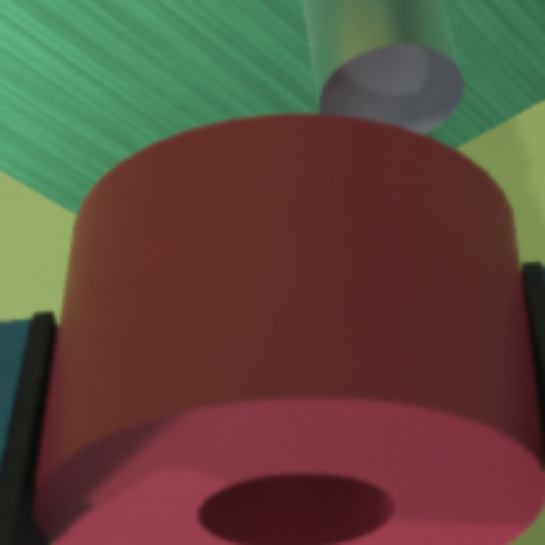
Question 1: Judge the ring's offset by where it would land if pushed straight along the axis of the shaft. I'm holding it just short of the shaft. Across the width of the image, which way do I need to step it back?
To the right.
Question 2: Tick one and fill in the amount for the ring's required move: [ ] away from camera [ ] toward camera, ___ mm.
Away from camera, 0.8 mm
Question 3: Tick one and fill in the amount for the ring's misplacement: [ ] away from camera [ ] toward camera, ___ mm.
Toward camera, 0.8 mm
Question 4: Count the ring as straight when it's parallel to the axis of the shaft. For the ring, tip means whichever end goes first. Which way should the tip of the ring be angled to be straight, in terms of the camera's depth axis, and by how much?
Away from the camera, 2°
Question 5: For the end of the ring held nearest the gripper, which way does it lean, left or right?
left
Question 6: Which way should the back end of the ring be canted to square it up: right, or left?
It should be canted right.
